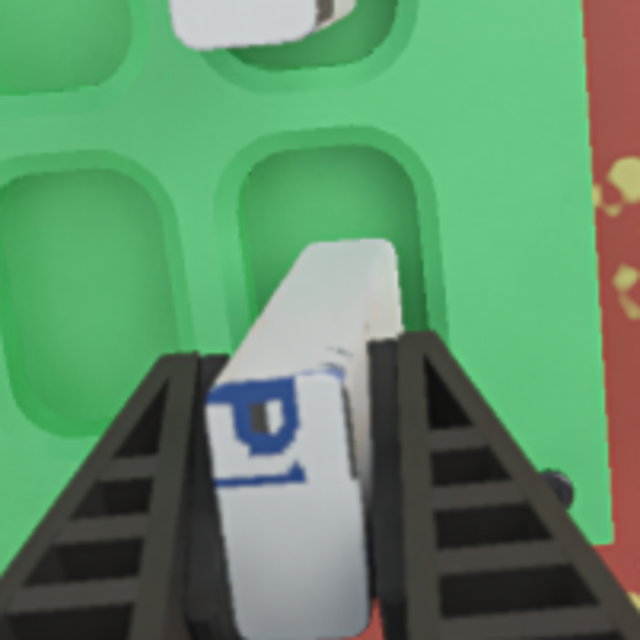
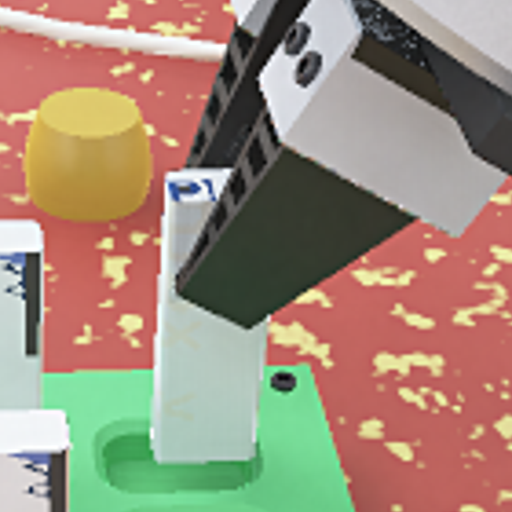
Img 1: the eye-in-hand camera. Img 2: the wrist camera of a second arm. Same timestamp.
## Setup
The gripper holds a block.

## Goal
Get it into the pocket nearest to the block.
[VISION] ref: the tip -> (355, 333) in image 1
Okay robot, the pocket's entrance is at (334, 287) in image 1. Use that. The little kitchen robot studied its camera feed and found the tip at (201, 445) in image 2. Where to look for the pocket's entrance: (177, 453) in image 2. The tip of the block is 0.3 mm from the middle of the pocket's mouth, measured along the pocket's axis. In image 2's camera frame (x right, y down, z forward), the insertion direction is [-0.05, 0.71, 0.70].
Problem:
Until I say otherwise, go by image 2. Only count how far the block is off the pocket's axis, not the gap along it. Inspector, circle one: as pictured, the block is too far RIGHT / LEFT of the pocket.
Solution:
Right
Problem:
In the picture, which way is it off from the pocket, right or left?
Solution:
right
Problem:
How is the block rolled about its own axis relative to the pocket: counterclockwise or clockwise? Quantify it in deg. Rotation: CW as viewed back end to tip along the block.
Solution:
1° clockwise
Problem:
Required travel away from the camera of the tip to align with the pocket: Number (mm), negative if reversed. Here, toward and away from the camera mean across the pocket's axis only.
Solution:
-2.2
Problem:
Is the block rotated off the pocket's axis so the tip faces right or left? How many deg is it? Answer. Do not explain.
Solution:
0°
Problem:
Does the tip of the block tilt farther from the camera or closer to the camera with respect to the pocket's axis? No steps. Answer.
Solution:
Farther
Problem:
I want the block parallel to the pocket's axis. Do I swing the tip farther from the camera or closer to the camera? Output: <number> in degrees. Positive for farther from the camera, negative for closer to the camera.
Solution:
-2
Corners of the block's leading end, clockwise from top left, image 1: (298, 243), (394, 236), (410, 419), (318, 425)
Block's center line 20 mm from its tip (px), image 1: (334, 390)
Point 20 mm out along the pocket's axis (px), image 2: (185, 351)
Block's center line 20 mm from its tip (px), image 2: (210, 346)
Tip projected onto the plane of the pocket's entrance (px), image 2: (201, 447)
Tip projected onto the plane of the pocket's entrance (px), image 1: (355, 332)
